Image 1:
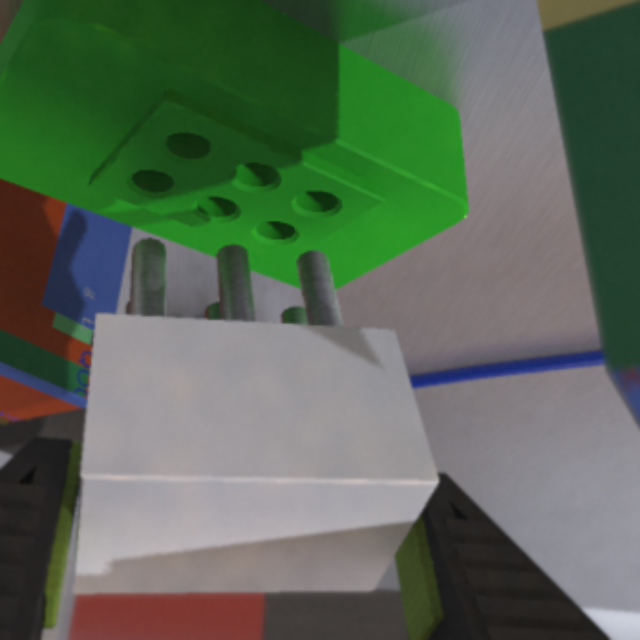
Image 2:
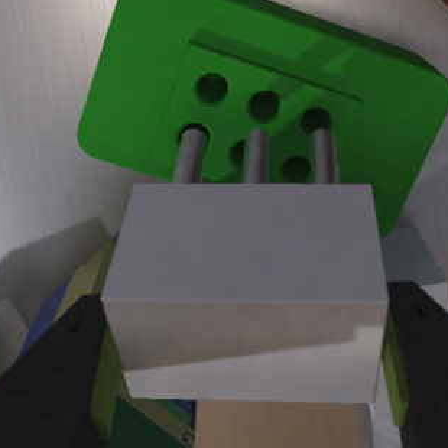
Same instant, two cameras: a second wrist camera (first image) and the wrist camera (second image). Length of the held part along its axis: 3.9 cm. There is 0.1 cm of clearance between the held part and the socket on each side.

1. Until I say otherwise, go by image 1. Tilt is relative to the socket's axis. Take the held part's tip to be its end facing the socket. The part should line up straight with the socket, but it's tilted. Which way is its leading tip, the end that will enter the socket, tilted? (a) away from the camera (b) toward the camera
a

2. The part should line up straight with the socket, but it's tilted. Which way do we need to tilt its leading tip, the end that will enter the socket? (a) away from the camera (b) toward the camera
b

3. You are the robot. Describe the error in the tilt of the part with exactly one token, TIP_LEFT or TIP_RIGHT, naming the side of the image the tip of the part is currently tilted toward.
TIP_LEFT

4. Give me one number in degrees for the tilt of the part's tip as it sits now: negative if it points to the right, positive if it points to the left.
+8°

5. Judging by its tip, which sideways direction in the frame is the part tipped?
Left

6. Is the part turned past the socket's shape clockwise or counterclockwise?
counterclockwise
